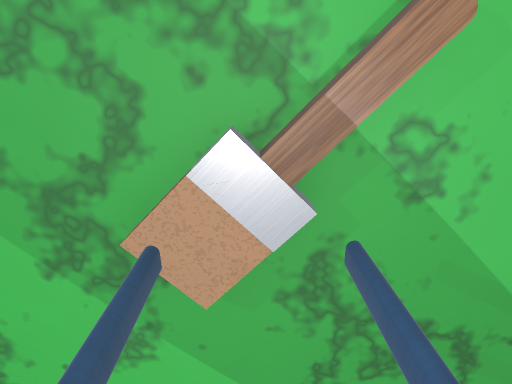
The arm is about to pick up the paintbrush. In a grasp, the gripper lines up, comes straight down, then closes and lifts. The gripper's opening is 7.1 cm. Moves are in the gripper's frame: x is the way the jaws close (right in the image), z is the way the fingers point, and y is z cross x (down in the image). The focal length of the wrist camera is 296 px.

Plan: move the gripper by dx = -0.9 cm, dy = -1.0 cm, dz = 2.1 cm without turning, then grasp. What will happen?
A finger hits the paintbrush on the way in.

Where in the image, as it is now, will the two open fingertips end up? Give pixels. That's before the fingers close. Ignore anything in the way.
[150, 214] and [311, 210]

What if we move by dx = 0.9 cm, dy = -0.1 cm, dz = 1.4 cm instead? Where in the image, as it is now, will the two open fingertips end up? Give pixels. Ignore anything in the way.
[191, 238] and [356, 234]

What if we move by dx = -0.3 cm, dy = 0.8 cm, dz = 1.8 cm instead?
[166, 252] and [323, 248]

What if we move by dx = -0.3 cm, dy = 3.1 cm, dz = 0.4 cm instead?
[164, 317] and [328, 312]

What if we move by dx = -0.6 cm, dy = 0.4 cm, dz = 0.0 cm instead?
[146, 268] and [328, 263]

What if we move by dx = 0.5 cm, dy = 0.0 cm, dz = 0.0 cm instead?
[173, 259] and [357, 254]

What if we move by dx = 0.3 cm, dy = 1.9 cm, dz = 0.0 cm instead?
[174, 298] and [349, 293]
